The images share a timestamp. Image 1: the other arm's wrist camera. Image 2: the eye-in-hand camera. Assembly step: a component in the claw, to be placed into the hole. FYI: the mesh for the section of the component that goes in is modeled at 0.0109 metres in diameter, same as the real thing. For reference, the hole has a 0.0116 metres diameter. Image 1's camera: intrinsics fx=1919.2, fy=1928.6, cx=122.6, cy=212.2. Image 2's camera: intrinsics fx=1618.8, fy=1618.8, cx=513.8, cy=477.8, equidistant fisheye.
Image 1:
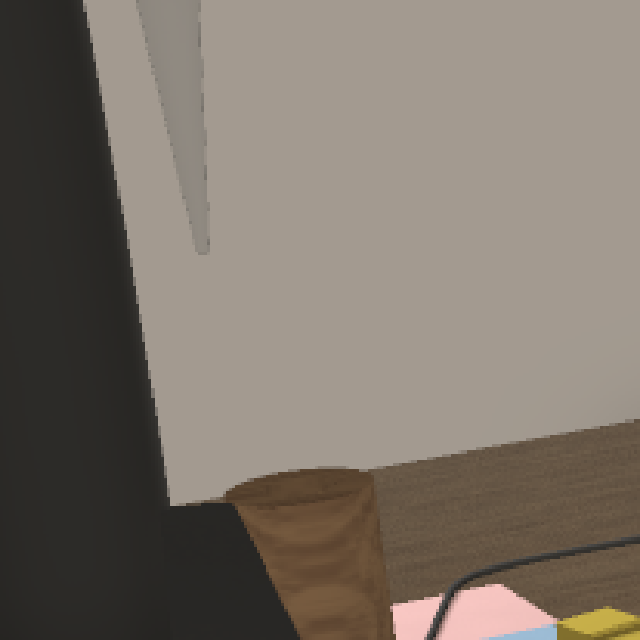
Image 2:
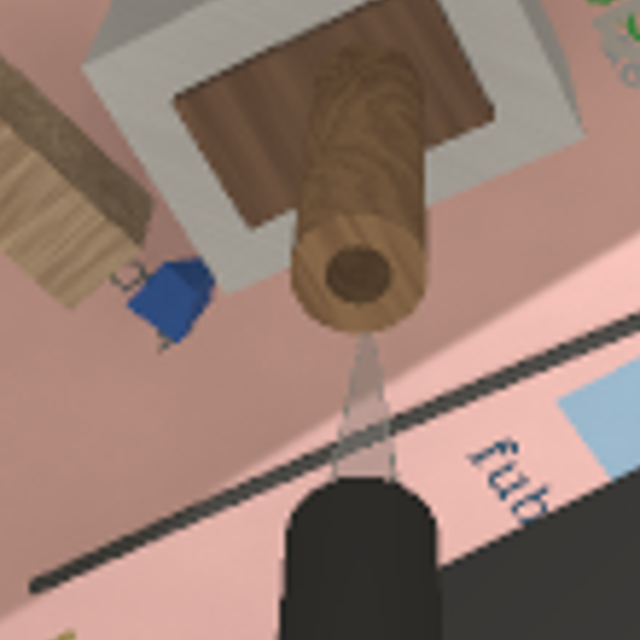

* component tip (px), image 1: (203, 252)
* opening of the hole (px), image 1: (298, 486)
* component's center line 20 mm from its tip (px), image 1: (185, 126)
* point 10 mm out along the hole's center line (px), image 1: (289, 424)
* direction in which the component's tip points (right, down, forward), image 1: [0.14, 0.99, 0.08]
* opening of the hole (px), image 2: (358, 275)
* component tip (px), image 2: (367, 337)
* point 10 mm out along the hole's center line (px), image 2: (357, 305)
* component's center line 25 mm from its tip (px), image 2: (364, 435)
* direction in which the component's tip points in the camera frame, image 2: [-0.06, -0.60, 0.80]
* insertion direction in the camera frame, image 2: [-0.06, -0.60, 0.80]
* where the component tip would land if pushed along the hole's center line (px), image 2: (371, 217)
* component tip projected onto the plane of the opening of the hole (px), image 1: (235, 486)
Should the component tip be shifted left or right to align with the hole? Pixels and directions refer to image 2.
left
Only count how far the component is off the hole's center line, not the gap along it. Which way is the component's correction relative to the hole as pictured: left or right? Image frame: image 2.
Left
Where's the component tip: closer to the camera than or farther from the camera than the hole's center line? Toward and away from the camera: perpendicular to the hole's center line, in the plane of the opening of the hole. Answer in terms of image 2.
closer
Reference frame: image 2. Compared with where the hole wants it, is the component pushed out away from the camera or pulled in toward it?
Pulled in
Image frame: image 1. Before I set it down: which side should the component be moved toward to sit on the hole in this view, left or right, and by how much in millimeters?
Right, 9.7 millimeters
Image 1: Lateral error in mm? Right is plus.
-9.7 mm
